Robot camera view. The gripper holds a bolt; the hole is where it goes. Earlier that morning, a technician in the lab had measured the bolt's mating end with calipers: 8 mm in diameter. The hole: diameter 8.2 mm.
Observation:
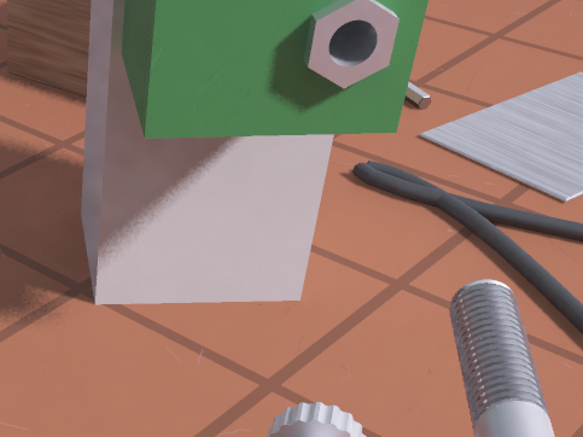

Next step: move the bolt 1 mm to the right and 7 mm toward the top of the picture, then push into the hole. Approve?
No. Swing the bolt's tail end 12.0 deg to the right, pivoting on its leading end. Then make that move, and slide it straight in.
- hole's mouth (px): [353, 43]
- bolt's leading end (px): [481, 303]
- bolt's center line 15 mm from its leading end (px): [499, 374]
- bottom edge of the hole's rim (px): [347, 66]
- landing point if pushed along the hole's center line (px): [340, 79]
